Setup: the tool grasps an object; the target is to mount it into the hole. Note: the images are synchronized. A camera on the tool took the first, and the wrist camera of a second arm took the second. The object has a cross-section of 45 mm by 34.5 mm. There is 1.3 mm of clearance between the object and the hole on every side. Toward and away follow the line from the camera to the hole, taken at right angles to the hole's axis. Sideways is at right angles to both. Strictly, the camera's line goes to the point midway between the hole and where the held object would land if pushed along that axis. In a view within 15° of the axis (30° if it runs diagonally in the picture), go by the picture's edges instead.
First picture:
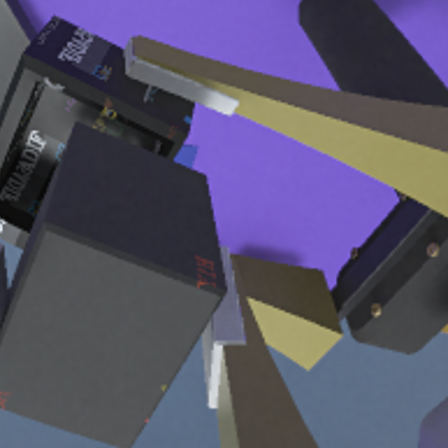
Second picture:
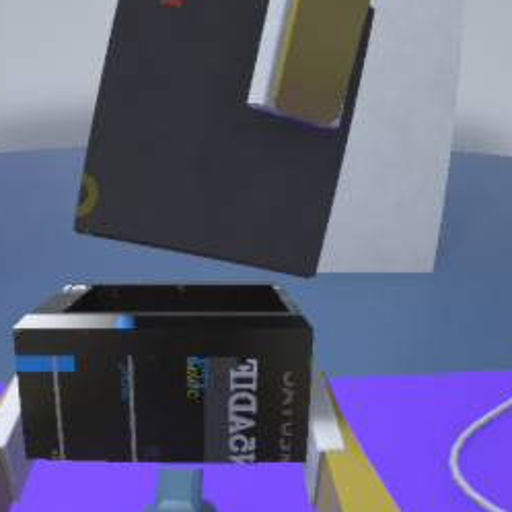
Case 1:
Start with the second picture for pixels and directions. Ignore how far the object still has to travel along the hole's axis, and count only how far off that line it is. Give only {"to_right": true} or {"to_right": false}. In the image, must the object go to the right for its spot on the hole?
{"to_right": false}
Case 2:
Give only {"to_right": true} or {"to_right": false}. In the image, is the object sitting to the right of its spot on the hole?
{"to_right": true}
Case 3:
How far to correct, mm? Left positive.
3.3 mm
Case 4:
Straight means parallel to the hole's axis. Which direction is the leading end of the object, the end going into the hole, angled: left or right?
left
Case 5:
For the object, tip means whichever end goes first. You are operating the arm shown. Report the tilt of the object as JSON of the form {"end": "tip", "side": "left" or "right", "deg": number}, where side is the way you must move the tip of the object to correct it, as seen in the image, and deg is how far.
{"end": "tip", "side": "right", "deg": 11.6}
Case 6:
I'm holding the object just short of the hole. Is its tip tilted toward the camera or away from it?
Away from the camera.
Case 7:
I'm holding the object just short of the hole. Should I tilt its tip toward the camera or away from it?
Toward the camera.
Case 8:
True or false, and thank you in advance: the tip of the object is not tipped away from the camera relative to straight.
False
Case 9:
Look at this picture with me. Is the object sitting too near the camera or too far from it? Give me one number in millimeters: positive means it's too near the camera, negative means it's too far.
+13.5 mm
